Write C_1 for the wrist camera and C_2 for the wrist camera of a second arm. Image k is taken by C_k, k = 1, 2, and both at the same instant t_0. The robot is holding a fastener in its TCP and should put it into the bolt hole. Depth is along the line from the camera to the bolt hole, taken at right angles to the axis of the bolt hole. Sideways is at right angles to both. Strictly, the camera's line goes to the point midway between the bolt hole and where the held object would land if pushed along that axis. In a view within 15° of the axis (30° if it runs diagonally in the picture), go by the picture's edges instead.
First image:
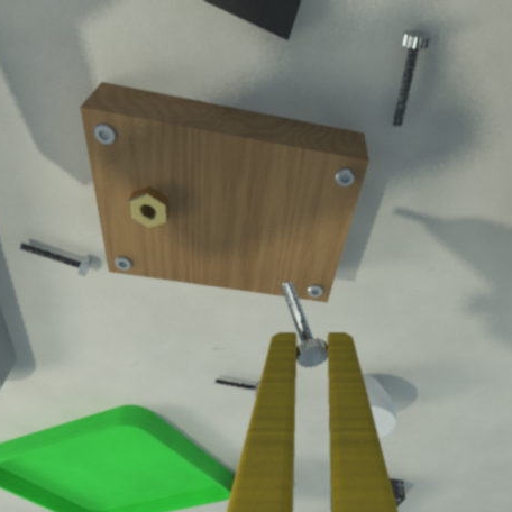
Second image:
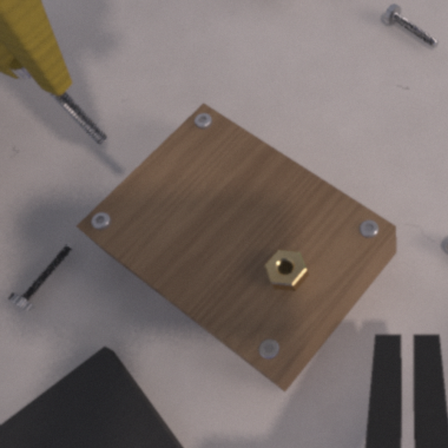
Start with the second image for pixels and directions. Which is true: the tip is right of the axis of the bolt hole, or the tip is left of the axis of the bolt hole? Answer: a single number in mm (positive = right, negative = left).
-20.2

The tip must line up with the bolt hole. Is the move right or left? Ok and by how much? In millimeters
20.2 mm right

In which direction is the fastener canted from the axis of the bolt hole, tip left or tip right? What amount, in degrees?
6° right

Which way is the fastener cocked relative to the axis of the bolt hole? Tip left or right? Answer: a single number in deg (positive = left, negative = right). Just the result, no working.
-6

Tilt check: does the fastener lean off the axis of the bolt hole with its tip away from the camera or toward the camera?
Toward

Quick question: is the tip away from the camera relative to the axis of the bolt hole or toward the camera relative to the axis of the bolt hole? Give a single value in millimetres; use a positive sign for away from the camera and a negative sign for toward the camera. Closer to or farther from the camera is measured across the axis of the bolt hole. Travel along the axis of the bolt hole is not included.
36.3

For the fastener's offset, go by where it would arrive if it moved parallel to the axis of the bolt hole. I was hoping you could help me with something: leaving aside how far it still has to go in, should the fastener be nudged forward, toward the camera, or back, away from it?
forward
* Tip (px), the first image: (287, 285)
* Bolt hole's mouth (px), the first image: (147, 212)
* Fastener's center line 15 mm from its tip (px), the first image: (303, 330)
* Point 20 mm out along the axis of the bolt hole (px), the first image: (128, 254)
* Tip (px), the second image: (102, 140)
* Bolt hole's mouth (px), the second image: (285, 266)
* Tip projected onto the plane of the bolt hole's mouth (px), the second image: (157, 209)
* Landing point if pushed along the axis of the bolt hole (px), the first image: (291, 212)
